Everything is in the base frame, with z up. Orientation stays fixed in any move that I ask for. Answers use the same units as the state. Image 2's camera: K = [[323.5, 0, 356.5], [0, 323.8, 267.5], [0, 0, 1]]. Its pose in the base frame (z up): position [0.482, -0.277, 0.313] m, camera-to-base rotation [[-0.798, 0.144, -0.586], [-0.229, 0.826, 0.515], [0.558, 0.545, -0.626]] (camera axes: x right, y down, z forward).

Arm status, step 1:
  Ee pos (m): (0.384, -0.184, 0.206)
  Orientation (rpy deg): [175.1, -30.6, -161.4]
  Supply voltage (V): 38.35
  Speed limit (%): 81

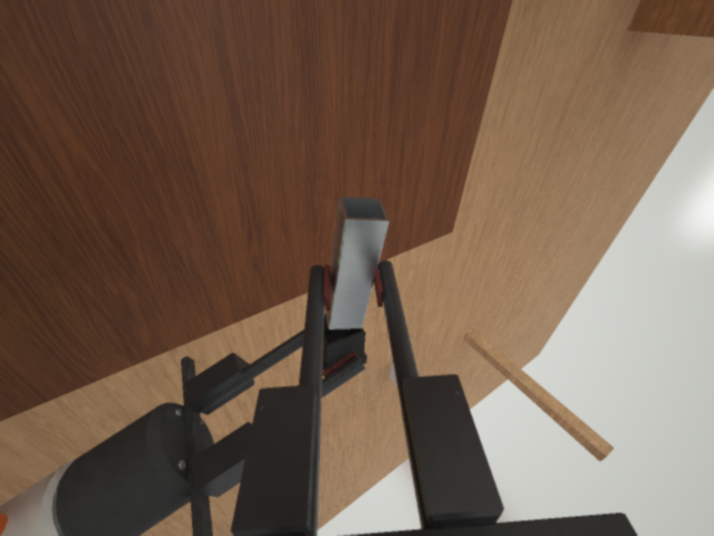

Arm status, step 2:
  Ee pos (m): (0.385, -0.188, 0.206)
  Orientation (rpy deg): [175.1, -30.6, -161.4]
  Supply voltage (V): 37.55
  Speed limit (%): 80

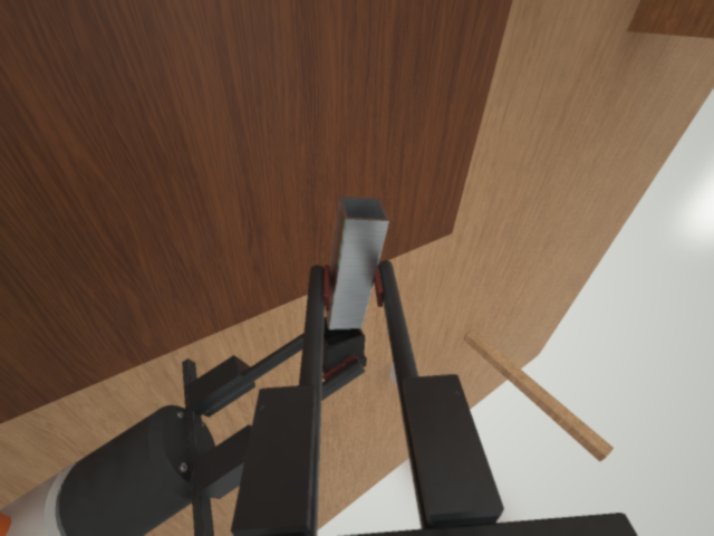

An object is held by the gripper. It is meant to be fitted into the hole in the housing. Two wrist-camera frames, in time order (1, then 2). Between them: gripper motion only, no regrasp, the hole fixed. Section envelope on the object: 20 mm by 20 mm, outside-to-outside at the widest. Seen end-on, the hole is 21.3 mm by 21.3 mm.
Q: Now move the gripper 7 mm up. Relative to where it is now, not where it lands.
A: (0.000, 0.000, 0.007)
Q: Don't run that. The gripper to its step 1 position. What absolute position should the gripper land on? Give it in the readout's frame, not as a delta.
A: (0.384, -0.184, 0.206)
